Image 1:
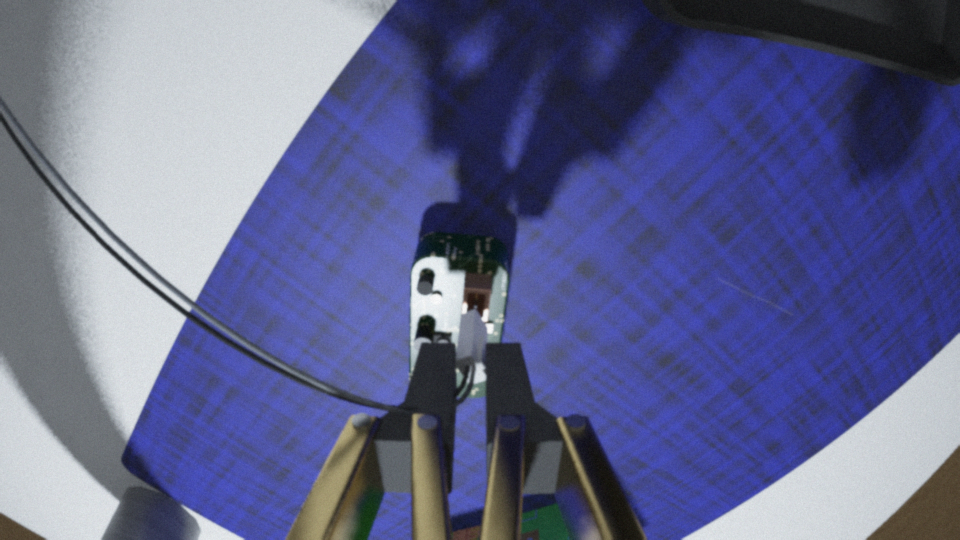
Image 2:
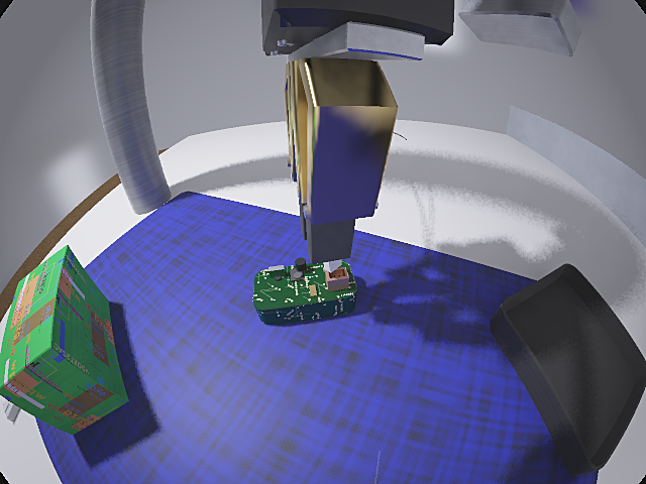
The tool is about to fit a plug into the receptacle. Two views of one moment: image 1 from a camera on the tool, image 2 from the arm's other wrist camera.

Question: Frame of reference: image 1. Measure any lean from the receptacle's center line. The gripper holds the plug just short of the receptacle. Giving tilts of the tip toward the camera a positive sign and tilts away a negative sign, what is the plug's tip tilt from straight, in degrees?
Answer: +4°
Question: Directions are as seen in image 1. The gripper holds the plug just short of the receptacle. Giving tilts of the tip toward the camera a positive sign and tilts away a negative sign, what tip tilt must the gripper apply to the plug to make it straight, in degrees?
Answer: -4°
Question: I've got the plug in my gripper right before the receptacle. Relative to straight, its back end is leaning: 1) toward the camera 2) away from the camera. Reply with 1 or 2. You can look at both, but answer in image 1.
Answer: 2
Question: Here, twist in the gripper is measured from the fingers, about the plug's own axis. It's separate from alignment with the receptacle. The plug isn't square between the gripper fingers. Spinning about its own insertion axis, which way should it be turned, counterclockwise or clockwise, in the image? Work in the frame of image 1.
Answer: clockwise
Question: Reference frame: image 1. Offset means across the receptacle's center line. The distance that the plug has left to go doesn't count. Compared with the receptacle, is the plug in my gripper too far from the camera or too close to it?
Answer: It's too far from the camera.
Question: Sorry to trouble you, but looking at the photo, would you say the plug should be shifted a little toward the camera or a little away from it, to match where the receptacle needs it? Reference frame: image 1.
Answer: toward
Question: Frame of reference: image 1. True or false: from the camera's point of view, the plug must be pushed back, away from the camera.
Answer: False
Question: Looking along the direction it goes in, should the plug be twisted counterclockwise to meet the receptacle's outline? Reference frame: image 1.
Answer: No.
